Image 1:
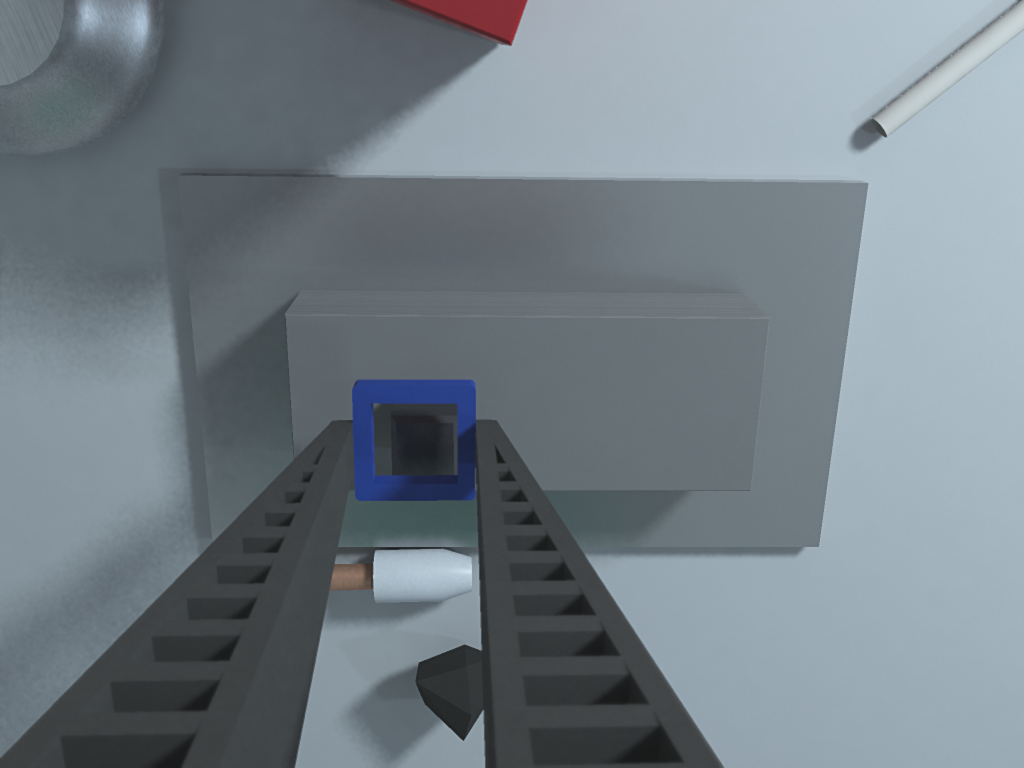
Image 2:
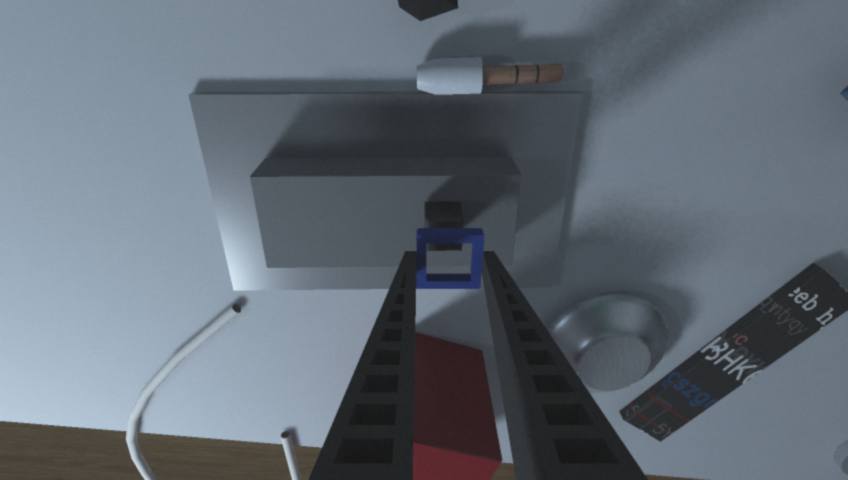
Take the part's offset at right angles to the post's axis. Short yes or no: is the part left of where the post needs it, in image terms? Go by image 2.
No
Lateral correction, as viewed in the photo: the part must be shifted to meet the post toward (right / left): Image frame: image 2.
Left
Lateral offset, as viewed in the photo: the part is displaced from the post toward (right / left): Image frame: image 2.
Right
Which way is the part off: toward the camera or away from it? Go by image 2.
Away from the camera, 5.1 mm.
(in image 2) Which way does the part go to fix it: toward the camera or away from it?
Toward the camera, 5.1 mm.
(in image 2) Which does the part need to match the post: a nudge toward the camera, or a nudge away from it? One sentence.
It needs a nudge toward the camera.
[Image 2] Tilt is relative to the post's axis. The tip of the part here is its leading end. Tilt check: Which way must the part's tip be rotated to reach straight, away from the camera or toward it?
The tip must be rotated 3.6° away from the camera.
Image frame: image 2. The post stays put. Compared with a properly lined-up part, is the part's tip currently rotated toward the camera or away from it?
The tip is rotated 3.6° toward the camera.
